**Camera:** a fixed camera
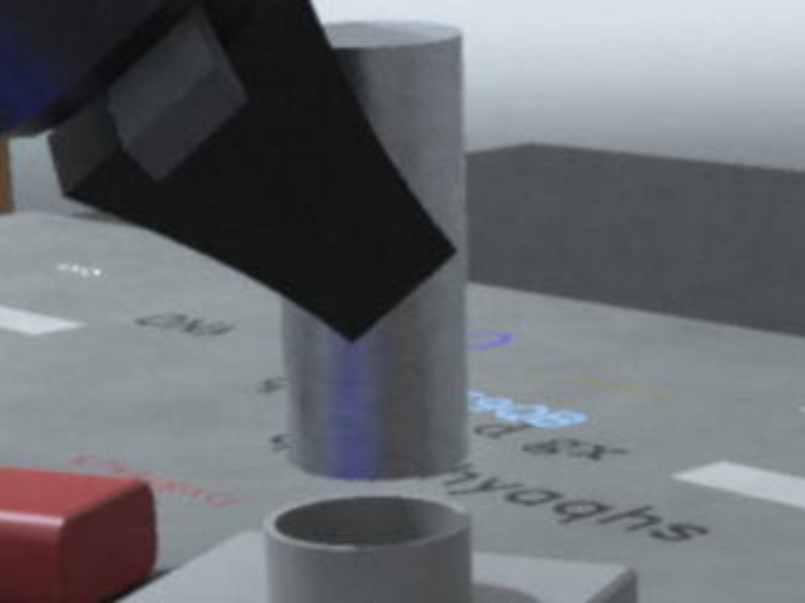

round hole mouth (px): [367, 520]
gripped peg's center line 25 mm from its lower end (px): [373, 271]
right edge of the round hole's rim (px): [460, 517]
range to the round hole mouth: 35.7 cm
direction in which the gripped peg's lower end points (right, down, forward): [0.03, 0.95, 0.30]
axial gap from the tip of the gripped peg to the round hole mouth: 10.8 mm
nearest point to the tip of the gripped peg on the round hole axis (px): [364, 444]
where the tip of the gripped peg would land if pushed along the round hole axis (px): [380, 531]

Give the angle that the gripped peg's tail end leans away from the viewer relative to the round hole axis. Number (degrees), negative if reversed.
-3

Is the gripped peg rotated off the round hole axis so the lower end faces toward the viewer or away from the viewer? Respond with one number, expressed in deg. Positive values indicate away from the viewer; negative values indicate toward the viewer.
3

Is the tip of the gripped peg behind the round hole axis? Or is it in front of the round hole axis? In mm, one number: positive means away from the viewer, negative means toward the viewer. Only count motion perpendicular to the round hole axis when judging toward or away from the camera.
-5.6

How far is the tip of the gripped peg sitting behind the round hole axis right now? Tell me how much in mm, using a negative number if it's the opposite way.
-5.6

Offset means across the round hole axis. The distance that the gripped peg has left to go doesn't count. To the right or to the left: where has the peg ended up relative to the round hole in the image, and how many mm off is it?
To the right, 1.8 mm
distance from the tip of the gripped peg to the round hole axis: 5.8 mm
